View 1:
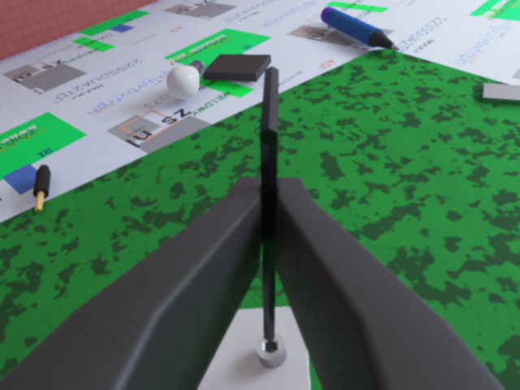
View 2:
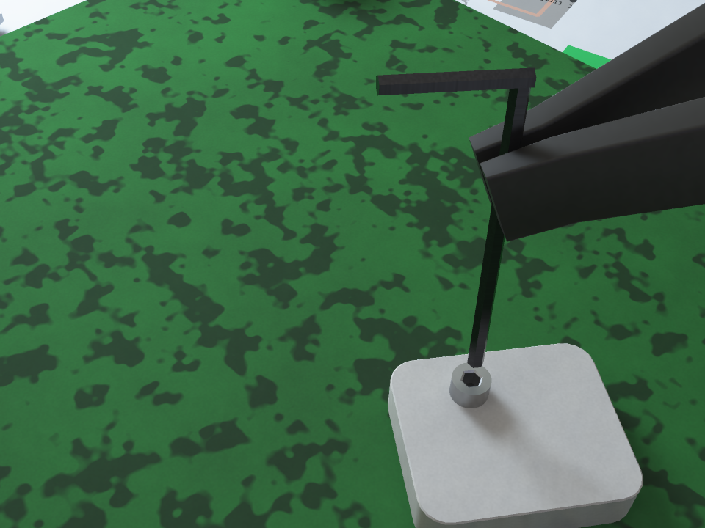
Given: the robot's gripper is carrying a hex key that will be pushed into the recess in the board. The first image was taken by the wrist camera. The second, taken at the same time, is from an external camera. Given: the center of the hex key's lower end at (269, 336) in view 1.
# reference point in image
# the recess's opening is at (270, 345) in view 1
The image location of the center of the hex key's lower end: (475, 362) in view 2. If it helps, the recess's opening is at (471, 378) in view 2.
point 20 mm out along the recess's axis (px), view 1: (263, 313)
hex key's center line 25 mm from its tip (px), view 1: (269, 293)
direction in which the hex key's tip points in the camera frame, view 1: [0.02, 0.76, 0.65]
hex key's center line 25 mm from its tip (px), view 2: (486, 293)
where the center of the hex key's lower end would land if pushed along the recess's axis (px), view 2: (472, 377)
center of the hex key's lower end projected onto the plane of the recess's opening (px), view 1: (271, 346)

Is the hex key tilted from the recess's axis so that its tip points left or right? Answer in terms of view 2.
right

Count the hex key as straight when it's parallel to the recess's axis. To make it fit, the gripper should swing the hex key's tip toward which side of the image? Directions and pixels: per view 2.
Left

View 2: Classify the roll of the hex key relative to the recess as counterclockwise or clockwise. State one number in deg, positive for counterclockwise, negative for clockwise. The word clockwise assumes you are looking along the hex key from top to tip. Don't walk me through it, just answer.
-2

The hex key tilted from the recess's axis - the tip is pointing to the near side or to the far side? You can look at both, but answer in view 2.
near side

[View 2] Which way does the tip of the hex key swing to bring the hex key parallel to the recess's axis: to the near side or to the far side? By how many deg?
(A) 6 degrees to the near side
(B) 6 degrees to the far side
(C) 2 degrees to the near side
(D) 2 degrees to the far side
B
